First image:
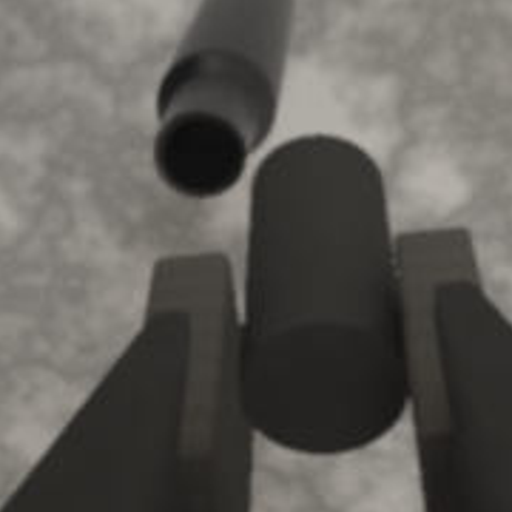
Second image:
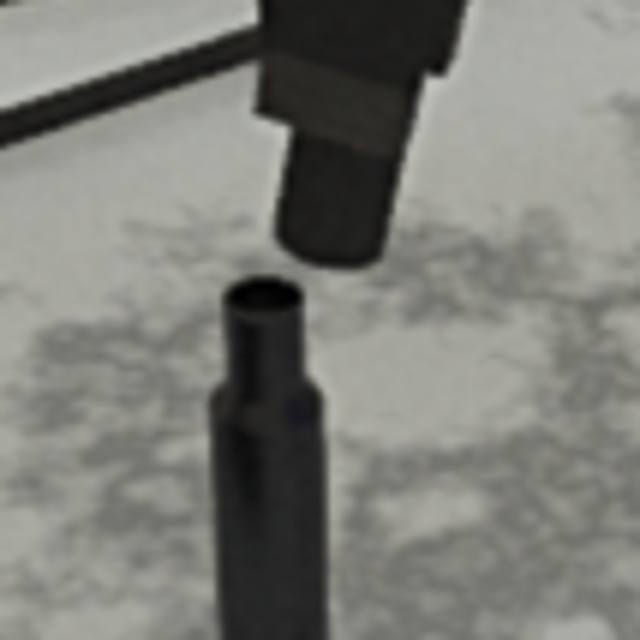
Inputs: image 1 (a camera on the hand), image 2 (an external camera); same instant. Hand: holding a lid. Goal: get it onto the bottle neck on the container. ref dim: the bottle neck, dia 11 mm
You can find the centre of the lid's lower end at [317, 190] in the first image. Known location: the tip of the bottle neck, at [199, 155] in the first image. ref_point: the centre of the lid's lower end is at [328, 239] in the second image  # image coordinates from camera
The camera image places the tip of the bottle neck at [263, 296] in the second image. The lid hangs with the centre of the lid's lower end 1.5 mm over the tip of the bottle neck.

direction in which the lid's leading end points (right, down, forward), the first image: [-0.02, -0.39, 0.92]
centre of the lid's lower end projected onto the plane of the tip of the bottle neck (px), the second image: [328, 249]
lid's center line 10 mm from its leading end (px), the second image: [341, 174]
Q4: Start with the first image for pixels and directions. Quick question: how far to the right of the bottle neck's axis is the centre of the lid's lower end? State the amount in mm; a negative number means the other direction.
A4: 14.1
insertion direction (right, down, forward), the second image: [-0.02, 0.74, 0.68]
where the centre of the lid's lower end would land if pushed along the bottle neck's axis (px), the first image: [317, 184]
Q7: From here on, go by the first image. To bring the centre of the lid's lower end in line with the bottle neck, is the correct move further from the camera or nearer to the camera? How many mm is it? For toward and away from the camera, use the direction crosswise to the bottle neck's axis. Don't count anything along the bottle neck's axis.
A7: nearer, 0.9 mm
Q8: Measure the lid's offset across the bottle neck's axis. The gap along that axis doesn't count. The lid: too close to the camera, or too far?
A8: Too far
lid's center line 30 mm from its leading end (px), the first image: [324, 379]
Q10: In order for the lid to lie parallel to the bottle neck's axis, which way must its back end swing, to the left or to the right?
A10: left
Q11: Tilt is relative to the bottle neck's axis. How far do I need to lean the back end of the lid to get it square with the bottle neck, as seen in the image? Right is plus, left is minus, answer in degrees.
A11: -5°
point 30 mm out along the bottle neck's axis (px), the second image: [256, 87]
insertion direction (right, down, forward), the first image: [0.03, -0.22, 0.98]
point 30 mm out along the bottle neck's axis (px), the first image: [157, 281]
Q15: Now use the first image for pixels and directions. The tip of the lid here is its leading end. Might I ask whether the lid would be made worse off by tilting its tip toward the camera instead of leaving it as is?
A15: Yes
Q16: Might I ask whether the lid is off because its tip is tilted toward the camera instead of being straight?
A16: Yes
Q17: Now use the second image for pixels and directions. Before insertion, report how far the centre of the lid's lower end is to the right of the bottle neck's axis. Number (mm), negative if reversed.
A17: 8.6
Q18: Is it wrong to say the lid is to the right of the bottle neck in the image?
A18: No
